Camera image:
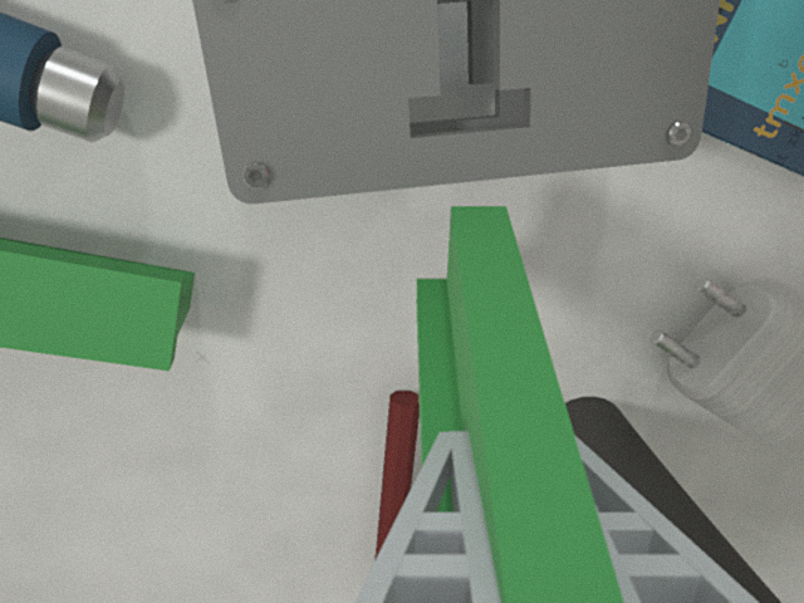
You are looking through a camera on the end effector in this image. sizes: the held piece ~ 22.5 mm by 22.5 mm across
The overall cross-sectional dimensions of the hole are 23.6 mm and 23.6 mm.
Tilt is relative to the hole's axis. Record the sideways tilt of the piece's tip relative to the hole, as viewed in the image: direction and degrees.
Right, 9°

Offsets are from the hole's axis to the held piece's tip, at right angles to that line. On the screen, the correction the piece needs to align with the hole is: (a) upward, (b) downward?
(a) upward

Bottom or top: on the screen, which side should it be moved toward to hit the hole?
top

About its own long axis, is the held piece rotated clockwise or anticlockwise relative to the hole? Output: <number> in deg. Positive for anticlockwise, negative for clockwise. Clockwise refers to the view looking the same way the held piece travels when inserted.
-3

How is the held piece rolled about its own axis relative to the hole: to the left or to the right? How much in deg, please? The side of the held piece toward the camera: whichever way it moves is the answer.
3° right

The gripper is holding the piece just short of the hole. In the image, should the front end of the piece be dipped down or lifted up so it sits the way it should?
down

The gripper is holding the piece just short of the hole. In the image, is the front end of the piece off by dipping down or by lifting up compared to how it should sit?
up
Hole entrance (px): (469, 66)
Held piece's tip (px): (473, 256)
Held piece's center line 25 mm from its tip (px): (489, 341)
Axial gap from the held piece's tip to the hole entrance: 7 mm
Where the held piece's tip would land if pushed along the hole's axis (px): (465, 246)
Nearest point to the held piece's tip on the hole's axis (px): (479, 67)
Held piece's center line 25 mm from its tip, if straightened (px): (516, 308)
